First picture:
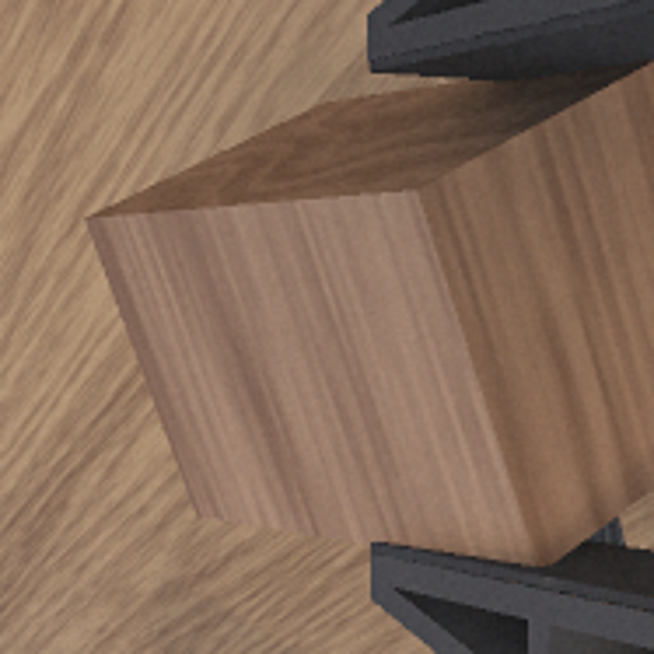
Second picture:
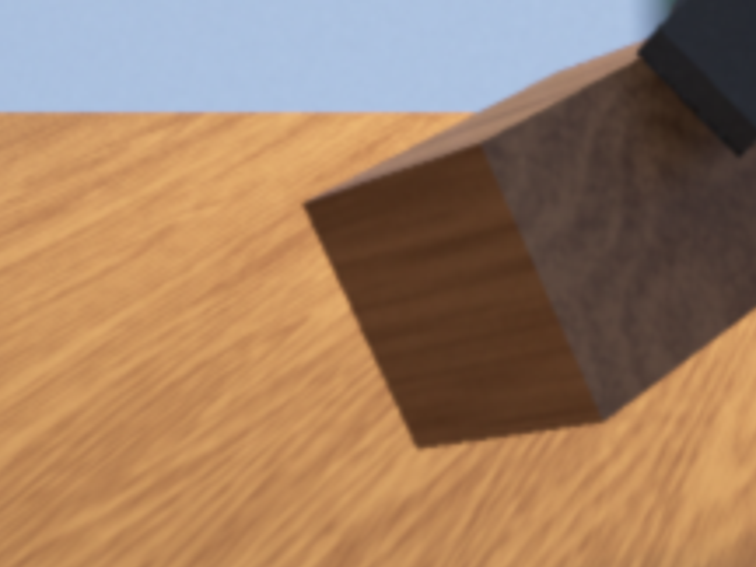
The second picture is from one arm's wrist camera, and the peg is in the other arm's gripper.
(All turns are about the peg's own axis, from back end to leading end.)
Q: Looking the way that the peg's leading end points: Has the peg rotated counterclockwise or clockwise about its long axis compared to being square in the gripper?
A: Counterclockwise
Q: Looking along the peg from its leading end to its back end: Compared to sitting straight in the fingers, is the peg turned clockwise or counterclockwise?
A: Clockwise
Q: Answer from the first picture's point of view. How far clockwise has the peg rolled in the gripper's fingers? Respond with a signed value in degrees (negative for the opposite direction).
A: -24
